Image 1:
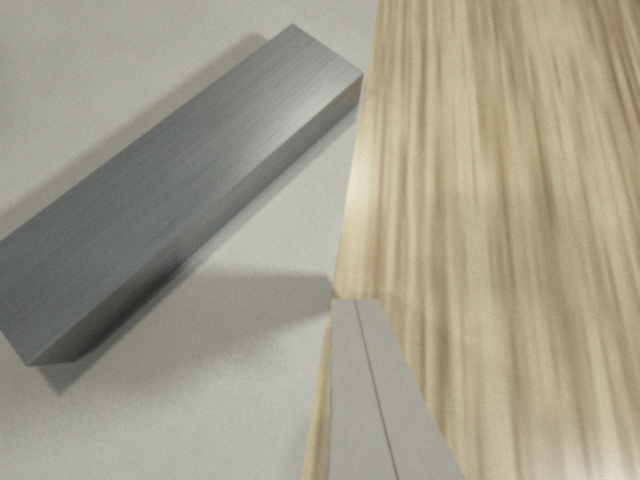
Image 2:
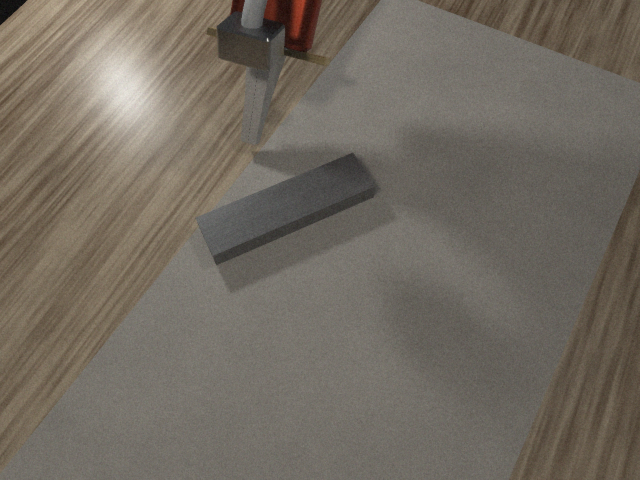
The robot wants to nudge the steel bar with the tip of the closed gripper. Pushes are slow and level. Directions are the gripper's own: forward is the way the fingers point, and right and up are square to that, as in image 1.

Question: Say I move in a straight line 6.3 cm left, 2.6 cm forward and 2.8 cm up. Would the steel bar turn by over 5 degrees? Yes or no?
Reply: Yes
